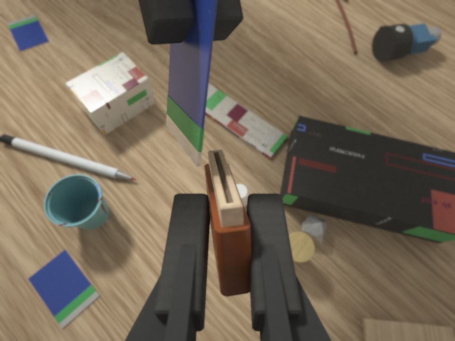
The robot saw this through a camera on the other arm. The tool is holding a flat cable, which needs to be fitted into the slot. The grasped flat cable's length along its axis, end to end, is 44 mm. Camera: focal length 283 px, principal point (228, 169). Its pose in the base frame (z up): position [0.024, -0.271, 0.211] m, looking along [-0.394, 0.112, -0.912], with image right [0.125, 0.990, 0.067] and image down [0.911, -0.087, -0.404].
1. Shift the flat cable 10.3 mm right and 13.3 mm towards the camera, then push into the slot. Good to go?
No. Swing the flat cable's rear end 11 deg left and 4 deg away from the camera, pivoting on its leading end. Roll it 18 deg clockwise, as seen from its rear end. Then make that move, and guide it straight in.

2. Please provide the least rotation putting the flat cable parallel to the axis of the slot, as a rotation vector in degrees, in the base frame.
[8, -4, 7]

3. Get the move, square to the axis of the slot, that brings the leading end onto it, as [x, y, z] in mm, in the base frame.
[9.9, 10.1, 9.0]
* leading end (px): (180, 142)
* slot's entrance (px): (221, 172)
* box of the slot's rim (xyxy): [213, 151, 233, 202]
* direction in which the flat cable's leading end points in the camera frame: [-0.14, 0.88, 0.46]
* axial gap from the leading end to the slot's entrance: 4.4 mm
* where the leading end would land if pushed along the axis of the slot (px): (182, 156)
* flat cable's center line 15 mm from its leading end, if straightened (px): (174, 90)
